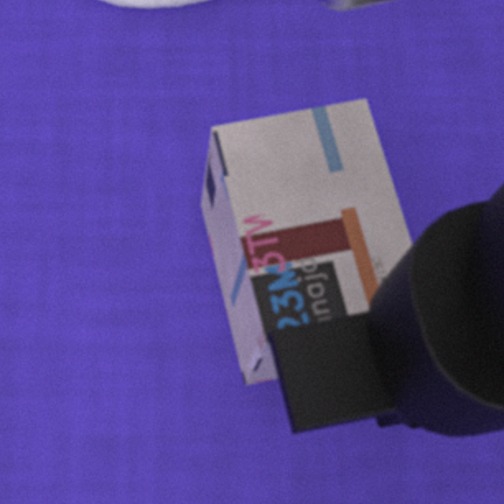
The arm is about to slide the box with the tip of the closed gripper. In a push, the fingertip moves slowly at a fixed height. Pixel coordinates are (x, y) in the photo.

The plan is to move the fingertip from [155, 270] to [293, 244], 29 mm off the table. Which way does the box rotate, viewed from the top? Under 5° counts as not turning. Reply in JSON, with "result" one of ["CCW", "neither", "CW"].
{"result": "neither"}
